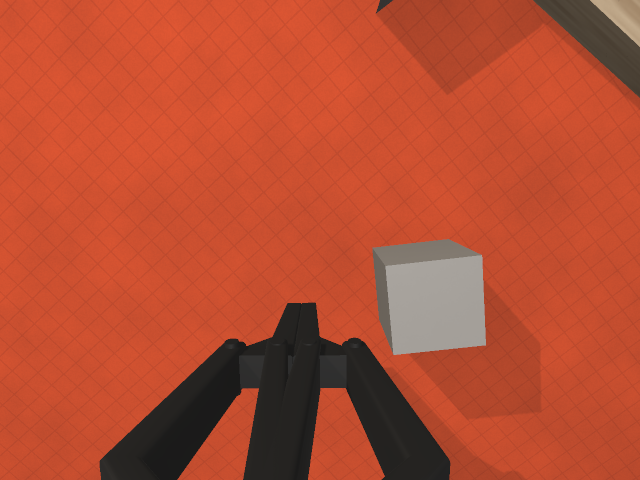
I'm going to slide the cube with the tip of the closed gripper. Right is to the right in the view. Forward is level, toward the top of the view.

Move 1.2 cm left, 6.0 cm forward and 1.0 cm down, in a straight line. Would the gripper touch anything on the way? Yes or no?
No

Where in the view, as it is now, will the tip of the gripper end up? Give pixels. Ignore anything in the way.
[276, 182]

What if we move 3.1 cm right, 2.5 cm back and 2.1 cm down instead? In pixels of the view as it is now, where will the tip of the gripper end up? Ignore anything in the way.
[363, 344]

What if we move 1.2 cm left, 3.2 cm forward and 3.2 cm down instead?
[282, 235]

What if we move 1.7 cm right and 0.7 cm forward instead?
[339, 300]
